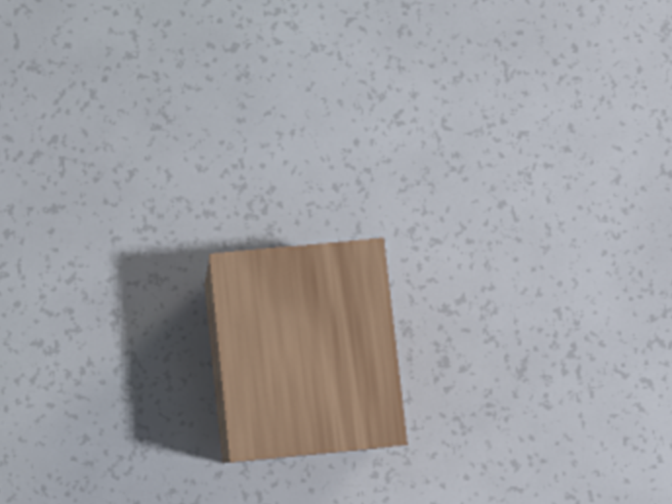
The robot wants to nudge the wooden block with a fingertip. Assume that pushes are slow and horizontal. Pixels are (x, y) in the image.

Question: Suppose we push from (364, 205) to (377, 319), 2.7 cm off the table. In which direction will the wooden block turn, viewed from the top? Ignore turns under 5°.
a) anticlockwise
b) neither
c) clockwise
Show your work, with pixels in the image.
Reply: In the image, it goes mostly down.
The center of mass is at (297, 358).
The push's line passes right of the center of mass.
Pushing down, right of the center of mass, turns it clockwise.
Answer: c
